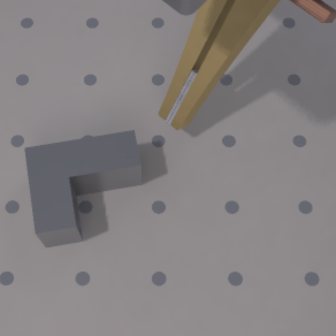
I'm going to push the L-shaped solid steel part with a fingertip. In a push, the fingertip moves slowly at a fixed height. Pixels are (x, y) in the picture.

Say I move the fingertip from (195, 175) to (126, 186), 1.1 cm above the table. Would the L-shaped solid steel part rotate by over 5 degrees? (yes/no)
no
